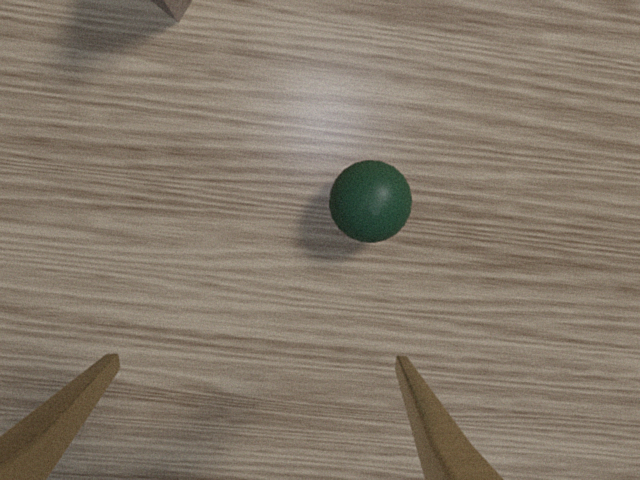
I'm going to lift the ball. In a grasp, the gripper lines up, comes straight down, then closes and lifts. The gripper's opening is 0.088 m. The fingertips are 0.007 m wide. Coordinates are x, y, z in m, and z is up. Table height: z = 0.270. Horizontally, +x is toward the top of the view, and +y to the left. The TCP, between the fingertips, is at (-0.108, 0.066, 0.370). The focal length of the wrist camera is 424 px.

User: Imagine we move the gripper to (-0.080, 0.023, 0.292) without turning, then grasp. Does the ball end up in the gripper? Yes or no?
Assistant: Yes
